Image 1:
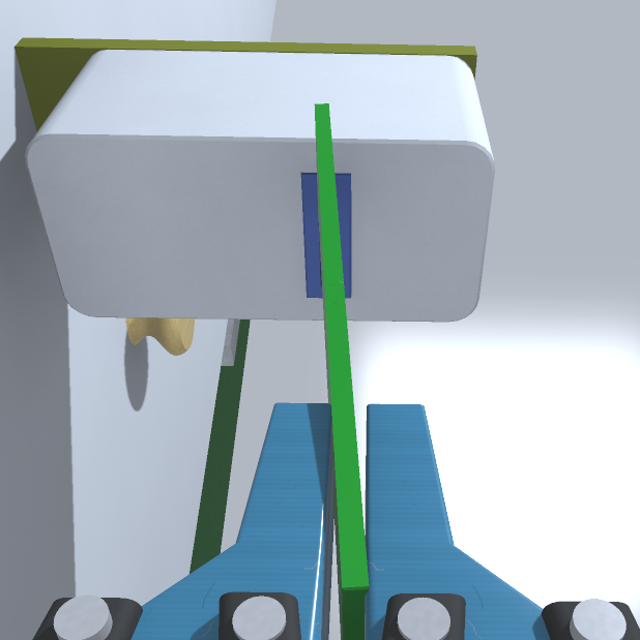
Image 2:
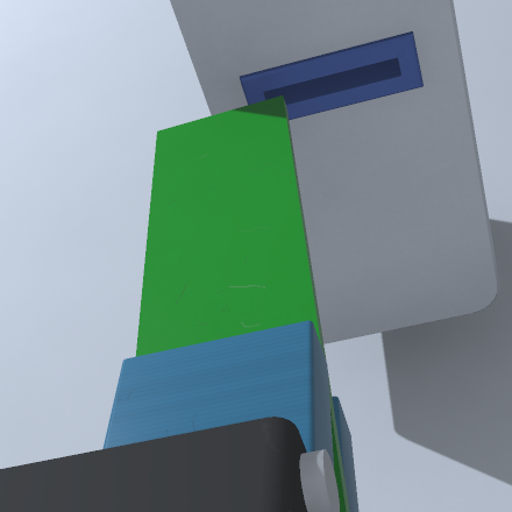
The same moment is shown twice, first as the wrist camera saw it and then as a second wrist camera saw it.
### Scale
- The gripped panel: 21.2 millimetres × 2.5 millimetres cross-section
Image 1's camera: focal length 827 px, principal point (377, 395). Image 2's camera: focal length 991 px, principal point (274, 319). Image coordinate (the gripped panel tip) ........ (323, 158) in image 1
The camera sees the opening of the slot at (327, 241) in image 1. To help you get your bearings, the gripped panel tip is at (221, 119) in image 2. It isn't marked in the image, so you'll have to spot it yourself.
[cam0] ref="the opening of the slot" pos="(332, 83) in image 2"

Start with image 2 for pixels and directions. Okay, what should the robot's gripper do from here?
Swing the gripped panel's back end 3 degrees left and 5 degrees farther from the camera, pivoting on its tip. Move the gripped panel 17.9 mm right and 4.9 mm closer to the camera. Then guide it straight in.
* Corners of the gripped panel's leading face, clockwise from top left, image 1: (314, 103), (328, 103), (331, 208), (317, 208)
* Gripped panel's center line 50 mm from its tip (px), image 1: (335, 340)
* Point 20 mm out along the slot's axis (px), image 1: (322, 299)
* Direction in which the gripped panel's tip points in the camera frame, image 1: [-0.08, -0.71, 0.70]
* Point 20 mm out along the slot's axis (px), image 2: (339, 150)
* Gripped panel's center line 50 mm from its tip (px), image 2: (226, 295)
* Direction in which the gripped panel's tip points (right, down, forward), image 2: [-0.05, -0.59, 0.81]
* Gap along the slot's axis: 2.0 mm
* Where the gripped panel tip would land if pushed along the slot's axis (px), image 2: (222, 113)
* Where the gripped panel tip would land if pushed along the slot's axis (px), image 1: (323, 153)
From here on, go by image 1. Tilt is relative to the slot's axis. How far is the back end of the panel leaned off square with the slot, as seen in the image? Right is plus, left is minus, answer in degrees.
5°
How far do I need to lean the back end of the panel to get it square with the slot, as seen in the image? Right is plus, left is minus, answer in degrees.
-5°
